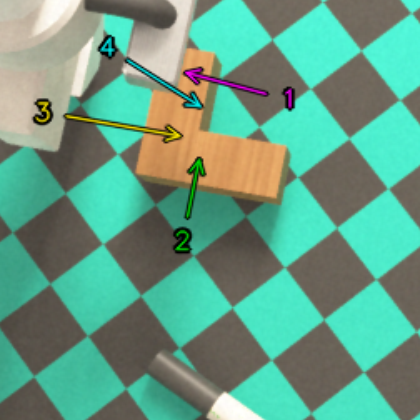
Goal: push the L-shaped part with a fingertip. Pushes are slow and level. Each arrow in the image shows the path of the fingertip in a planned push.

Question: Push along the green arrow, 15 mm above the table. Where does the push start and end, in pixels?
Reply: From (187, 217) to (199, 160)

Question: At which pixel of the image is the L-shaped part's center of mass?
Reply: (204, 137)

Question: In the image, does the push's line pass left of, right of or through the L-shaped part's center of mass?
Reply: Through it

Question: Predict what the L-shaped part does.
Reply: It slides along with almost no turn.
